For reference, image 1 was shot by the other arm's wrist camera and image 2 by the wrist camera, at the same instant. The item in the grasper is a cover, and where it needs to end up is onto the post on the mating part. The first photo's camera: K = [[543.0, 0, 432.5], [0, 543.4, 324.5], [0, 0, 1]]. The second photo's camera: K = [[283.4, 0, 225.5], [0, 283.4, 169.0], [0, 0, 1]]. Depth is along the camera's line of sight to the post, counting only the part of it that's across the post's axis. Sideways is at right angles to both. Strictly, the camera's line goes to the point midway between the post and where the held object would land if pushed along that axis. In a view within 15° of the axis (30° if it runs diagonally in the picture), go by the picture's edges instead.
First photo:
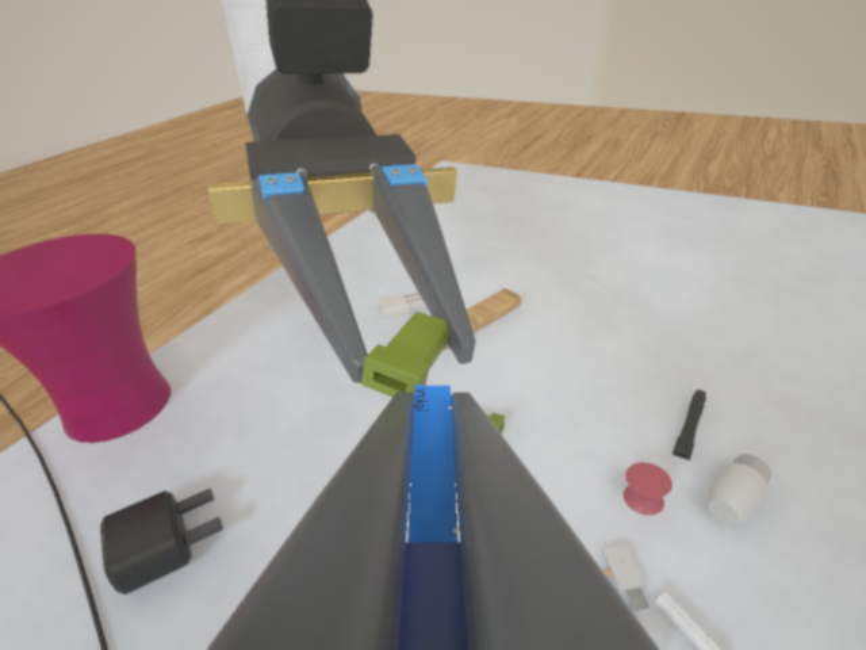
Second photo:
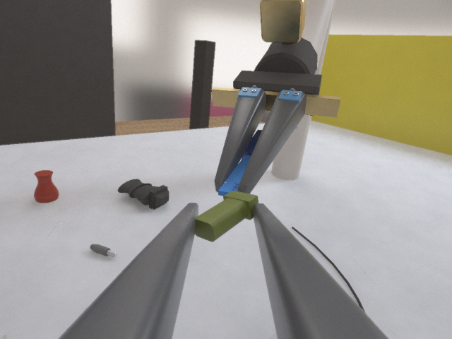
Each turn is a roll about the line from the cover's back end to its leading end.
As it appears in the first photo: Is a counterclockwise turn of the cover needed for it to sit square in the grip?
yes
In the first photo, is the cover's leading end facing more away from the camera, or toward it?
toward
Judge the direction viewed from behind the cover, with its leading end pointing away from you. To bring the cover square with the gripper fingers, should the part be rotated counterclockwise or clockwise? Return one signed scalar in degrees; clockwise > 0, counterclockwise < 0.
10
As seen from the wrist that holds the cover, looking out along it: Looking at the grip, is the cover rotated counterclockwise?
yes
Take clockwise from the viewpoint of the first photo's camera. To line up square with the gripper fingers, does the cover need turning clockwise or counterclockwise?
counterclockwise
